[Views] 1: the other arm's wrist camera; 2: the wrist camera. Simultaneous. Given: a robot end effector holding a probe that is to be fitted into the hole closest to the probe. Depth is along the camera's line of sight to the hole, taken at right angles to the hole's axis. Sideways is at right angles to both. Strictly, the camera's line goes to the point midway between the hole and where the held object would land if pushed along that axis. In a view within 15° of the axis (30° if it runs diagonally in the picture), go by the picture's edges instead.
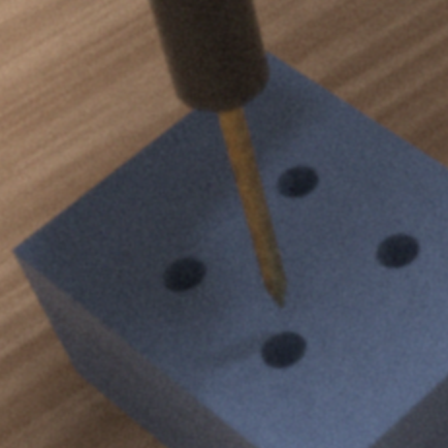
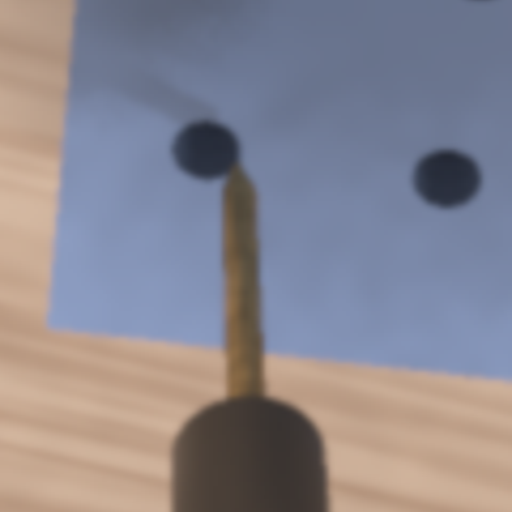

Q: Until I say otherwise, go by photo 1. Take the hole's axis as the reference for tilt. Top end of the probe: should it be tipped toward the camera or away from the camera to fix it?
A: toward

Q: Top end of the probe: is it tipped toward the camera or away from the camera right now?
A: away

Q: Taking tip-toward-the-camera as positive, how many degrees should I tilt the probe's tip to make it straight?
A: -3 degrees

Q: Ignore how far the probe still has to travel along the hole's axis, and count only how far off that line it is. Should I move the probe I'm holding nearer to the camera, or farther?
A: I should move it nearer.

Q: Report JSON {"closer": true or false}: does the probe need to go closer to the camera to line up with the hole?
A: {"closer": true}

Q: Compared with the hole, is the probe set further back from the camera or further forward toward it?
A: Further back

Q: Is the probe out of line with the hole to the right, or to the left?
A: right

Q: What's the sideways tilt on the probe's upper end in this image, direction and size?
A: Right, 5°

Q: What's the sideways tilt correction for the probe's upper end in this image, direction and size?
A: Left, 5°
